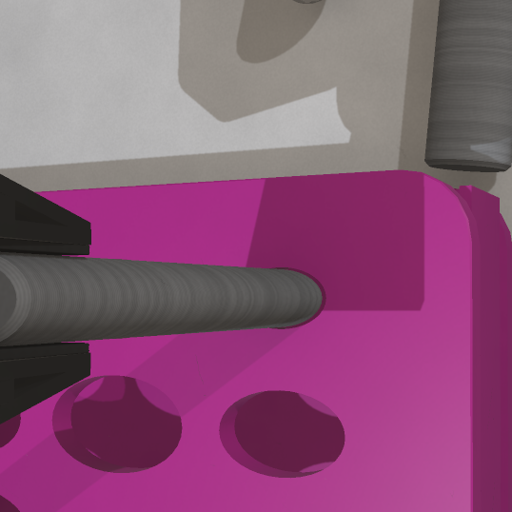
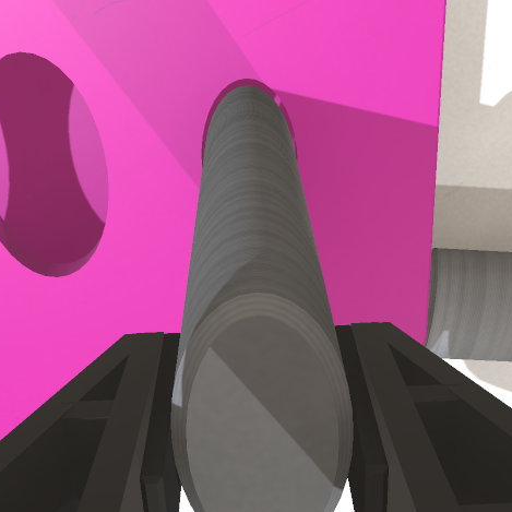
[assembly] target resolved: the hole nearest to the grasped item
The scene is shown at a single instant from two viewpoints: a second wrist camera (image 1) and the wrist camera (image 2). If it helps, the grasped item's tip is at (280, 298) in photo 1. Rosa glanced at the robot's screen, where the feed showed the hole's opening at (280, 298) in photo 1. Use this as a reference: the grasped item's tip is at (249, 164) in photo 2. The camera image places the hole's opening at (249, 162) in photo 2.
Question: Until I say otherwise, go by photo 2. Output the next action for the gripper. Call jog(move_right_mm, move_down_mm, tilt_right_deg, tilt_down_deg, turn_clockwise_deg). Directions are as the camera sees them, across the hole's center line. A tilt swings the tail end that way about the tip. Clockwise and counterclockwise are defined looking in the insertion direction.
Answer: jog(0.0, -0.2, 0, 0, 0)
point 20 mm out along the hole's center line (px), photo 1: (229, 298)
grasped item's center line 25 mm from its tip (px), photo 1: (215, 298)
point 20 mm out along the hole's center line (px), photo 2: (251, 200)
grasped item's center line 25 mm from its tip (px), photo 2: (252, 213)
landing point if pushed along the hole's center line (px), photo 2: (249, 163)
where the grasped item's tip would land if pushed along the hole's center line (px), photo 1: (281, 298)
